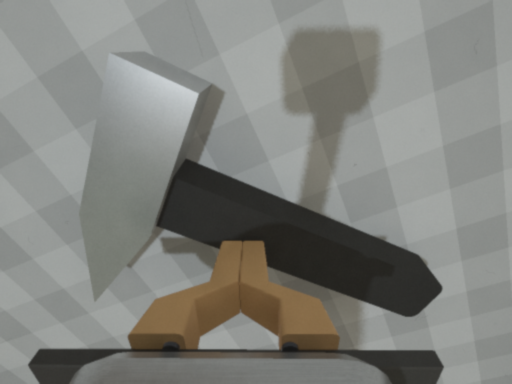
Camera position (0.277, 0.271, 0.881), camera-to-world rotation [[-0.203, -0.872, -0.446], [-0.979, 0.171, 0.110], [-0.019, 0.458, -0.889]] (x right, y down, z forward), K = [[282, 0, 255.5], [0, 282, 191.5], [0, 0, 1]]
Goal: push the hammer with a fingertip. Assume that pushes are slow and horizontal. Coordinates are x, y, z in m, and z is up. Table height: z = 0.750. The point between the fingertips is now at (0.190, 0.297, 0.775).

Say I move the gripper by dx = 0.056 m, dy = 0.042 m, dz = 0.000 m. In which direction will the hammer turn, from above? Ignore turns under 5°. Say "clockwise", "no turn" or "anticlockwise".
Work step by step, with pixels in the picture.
The push goes from (243, 256) to (113, 165).
In the picture, it goes mostly left.
The center of mass is at (153, 180). Projected to the push's height, it's at (145, 190).
The push's line passes through the center of mass.
Pushing left, through the center of mass, slides it with almost no turn.
Answer: no turn

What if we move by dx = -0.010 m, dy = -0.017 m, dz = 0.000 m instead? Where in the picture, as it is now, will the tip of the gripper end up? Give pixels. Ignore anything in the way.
(282, 267)

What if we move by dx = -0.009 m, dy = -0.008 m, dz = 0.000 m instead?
(262, 268)

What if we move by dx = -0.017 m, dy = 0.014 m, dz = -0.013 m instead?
(227, 268)

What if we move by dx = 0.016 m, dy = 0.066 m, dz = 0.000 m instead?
(101, 251)
